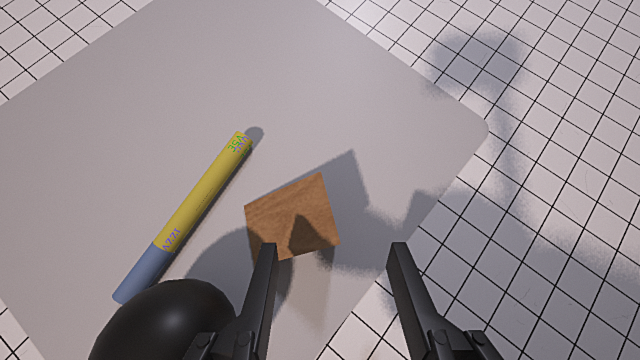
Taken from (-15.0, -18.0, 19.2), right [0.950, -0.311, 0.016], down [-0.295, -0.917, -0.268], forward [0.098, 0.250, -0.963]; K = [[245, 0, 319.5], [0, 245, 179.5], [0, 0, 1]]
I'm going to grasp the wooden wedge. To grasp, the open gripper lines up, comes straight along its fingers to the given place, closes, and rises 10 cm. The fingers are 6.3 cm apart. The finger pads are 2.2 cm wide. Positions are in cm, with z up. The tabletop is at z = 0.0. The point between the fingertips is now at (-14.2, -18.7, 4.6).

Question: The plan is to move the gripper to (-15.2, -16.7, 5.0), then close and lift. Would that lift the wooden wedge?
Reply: No.
